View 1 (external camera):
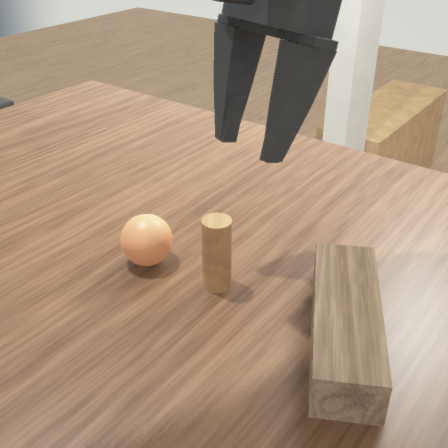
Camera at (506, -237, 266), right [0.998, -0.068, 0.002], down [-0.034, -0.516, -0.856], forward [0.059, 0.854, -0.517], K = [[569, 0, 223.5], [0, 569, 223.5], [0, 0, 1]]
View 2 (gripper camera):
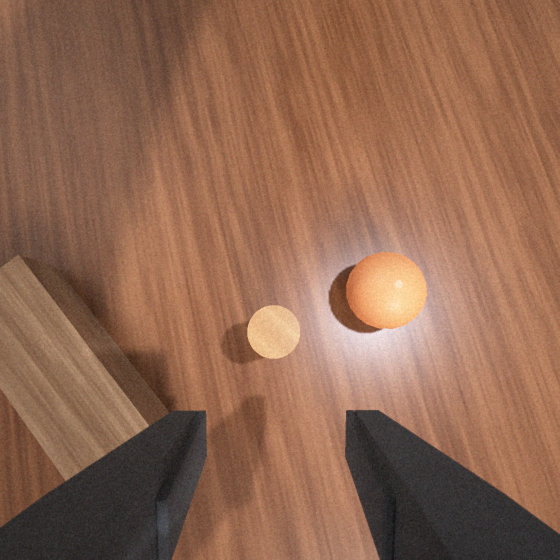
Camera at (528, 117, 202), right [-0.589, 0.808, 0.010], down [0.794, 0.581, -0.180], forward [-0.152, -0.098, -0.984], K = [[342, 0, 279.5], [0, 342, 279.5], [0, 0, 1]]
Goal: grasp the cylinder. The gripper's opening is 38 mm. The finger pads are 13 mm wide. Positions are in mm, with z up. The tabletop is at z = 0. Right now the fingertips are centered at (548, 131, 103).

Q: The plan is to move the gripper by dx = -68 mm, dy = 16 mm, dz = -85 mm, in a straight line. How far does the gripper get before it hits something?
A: About 58 mm

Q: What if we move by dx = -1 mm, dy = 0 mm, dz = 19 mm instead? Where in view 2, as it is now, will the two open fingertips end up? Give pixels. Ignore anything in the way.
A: (193, 450) and (366, 450)

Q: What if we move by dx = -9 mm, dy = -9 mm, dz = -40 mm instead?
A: (222, 373) and (318, 373)

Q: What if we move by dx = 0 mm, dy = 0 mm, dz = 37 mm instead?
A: (162, 491) and (388, 490)

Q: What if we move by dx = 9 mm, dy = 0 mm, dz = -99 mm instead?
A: (232, 400) and (301, 400)
